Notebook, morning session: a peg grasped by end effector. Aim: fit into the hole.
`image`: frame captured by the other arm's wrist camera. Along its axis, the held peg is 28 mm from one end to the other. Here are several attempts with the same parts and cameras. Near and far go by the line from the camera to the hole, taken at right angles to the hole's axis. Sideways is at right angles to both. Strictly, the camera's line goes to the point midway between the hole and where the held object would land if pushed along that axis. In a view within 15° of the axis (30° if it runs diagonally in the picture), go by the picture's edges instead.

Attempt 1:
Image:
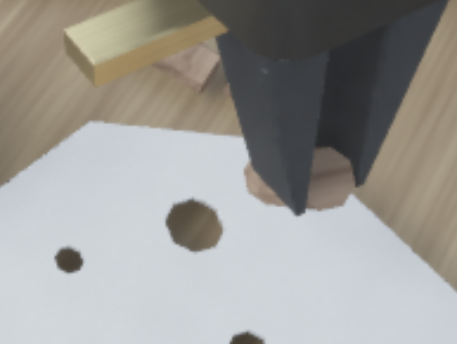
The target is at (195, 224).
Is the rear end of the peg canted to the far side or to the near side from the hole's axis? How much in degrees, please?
Near side, 20°

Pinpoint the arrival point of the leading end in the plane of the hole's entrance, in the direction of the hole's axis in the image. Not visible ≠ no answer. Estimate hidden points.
(238, 231)

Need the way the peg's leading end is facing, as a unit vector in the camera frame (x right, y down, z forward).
[-0.15, 0.09, 0.98]

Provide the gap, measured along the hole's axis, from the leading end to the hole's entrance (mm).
32.9 mm

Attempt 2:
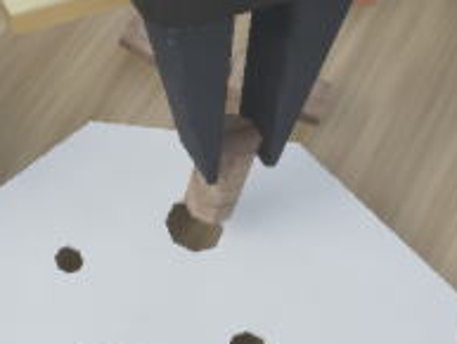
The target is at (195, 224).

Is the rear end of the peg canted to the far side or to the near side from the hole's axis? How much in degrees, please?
Far side, 9°

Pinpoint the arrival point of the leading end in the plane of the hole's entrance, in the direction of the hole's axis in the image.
(202, 218)

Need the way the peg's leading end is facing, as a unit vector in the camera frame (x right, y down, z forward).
[-0.04, 0.67, 0.74]

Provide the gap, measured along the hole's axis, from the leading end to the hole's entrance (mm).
10.2 mm

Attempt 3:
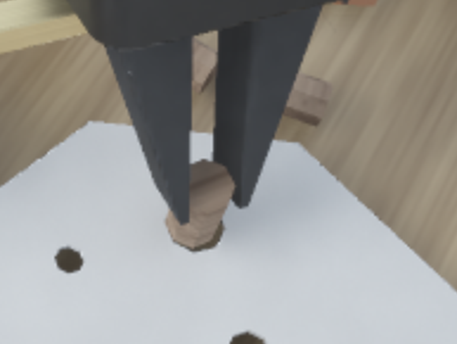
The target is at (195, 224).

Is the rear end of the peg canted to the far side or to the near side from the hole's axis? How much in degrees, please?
Near side, 6°

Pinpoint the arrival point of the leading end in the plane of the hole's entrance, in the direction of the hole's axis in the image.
(189, 226)

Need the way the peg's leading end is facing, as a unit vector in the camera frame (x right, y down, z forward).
[0.04, 0.46, 0.89]

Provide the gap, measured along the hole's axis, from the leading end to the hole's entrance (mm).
2.3 mm

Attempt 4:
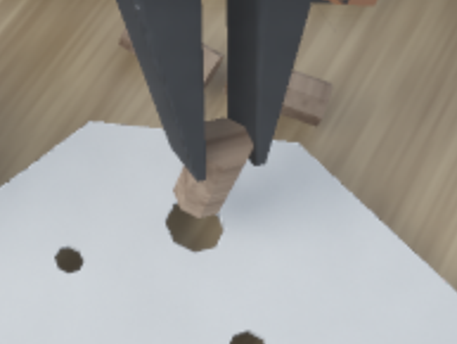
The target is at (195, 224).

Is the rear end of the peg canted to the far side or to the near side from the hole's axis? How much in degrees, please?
Far side, 1°

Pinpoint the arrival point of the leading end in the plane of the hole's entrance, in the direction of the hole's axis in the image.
(190, 213)

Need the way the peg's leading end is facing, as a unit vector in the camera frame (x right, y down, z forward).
[-0.04, 0.54, 0.84]

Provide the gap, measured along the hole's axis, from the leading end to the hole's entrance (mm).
12.0 mm

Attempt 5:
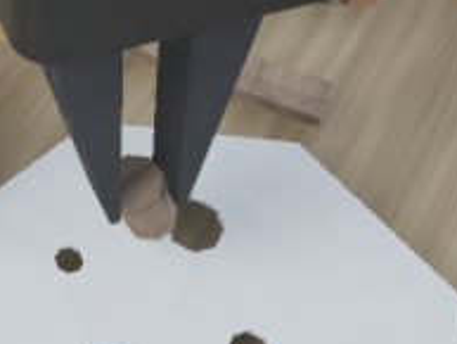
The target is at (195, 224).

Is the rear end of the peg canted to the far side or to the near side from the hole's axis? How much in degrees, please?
Near side, 14°

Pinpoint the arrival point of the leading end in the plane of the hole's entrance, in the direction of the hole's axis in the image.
(143, 233)

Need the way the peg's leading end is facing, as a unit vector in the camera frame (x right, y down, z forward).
[0.27, 0.42, 0.87]

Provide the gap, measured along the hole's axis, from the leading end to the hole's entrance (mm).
11.2 mm

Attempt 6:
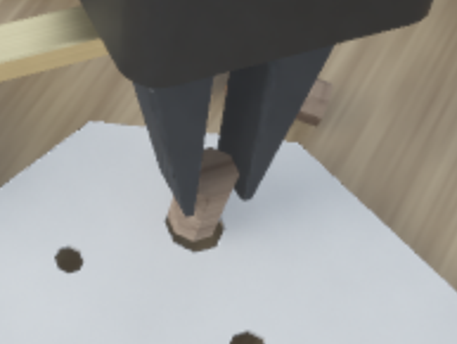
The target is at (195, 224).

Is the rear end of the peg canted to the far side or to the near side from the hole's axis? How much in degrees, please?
Near side, 2°

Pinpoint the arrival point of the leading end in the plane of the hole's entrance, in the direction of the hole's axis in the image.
(192, 218)

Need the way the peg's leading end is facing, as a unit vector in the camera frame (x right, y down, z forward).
[0.02, 0.52, 0.86]

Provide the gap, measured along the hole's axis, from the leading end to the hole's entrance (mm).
1.1 mm
